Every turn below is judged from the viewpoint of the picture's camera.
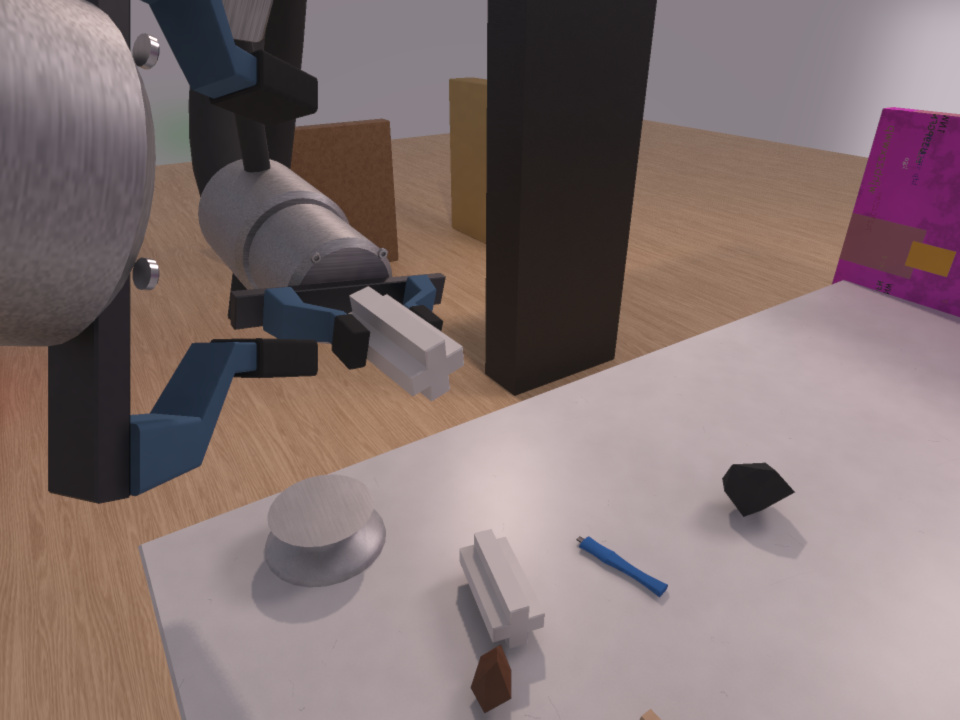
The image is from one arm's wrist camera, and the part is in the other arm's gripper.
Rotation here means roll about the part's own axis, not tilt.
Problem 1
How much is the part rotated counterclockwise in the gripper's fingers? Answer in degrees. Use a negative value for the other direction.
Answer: 18
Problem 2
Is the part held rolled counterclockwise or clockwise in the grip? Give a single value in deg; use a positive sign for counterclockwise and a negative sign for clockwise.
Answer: 18
